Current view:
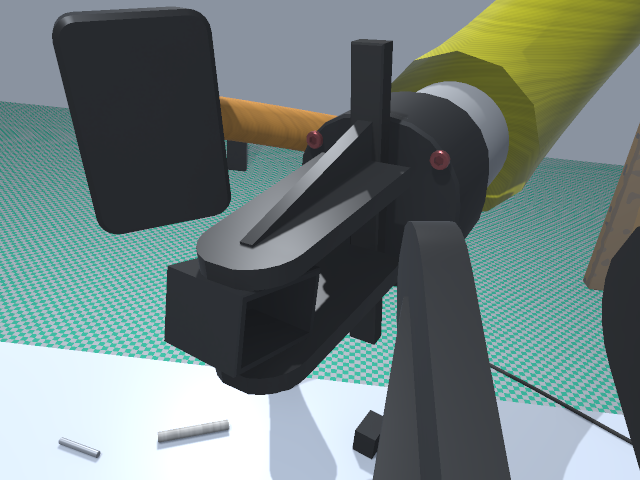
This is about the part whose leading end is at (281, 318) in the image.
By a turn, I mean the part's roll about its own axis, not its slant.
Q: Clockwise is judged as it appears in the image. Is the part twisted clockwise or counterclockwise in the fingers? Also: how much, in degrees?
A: Clockwise, 15 degrees

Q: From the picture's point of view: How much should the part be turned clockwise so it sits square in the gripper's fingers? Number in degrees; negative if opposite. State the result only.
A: -15

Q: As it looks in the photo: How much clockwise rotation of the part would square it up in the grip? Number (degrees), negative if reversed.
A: -15

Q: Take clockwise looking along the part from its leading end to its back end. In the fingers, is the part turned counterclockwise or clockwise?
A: Clockwise
